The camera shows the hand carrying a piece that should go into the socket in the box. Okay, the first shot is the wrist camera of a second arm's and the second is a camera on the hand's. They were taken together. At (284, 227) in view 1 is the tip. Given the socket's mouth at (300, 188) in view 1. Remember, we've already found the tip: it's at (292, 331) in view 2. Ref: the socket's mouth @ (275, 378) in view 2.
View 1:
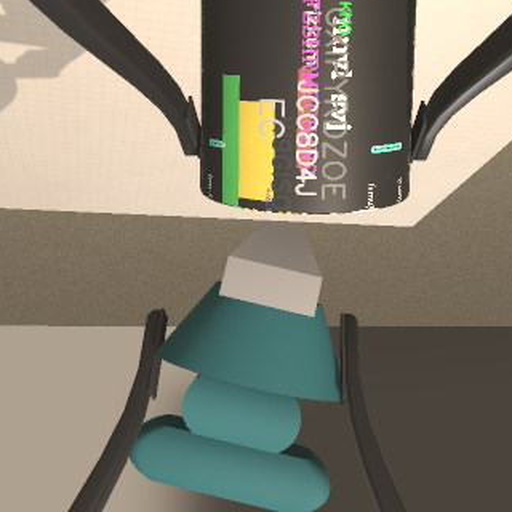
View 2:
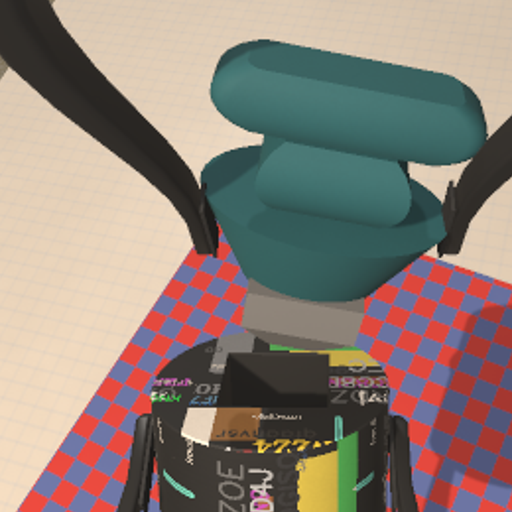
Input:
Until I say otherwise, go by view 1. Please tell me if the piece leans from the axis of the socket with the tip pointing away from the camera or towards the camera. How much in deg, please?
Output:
Away, 18.4°

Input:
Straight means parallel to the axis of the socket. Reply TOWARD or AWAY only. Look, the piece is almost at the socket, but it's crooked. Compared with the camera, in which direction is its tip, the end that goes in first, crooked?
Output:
AWAY

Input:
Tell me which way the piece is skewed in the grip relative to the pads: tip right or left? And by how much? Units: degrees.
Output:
Right, 11.7°

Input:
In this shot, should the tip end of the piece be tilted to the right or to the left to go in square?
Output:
It should be tilted to the left.

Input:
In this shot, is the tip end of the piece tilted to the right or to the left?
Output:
It's tilted to the right.

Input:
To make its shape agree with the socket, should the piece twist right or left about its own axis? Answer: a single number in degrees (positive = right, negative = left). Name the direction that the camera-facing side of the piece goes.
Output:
0.0

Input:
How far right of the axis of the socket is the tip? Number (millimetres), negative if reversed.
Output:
-5

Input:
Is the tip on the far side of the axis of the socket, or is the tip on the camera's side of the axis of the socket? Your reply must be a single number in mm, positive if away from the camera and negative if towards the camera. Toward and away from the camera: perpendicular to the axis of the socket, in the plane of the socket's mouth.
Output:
2

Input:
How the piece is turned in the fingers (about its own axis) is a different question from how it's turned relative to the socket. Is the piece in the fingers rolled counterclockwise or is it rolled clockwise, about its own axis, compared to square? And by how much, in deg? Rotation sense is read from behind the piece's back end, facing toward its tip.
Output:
Clockwise, 1.9°

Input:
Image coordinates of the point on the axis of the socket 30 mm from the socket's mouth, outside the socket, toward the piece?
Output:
(298, 283)

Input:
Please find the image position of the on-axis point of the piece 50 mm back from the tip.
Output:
(245, 395)

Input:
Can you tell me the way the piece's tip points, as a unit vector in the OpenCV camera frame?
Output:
[0.22, -0.95, 0.20]

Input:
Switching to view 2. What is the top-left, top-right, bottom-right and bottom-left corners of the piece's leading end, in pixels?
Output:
(272, 312), (315, 319), (313, 351), (268, 343)

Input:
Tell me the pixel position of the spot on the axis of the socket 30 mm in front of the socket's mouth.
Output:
(273, 272)

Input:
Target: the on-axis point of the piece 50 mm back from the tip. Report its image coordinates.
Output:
(331, 175)

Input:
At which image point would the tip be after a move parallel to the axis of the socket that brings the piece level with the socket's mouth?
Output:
(293, 375)

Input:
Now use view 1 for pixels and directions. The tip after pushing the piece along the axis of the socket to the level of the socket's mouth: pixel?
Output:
(285, 186)
